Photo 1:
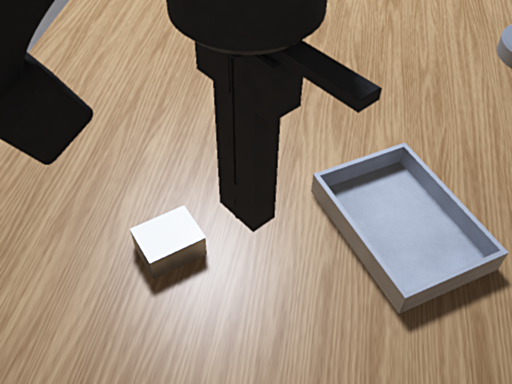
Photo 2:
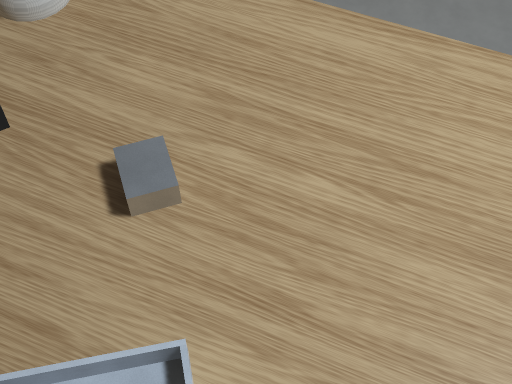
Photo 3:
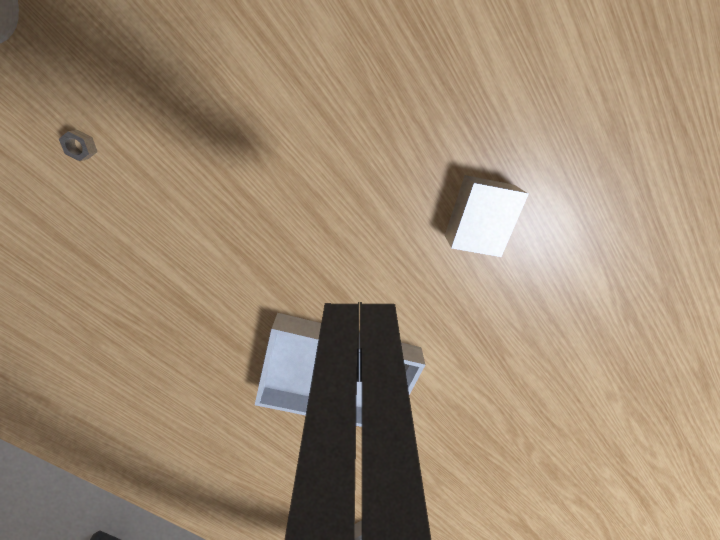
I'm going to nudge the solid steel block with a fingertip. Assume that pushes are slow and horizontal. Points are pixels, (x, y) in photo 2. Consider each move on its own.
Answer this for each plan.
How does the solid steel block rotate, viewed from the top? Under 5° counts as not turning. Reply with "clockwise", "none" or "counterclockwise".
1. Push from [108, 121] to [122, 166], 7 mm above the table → counterclockwise
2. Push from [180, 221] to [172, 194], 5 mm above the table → counterclockwise
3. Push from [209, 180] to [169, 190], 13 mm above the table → clockwise
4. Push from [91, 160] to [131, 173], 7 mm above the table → clockwise
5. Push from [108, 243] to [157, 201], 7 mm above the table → counterclockwise
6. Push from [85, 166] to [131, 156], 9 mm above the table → clockwise
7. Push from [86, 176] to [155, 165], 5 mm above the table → clockwise
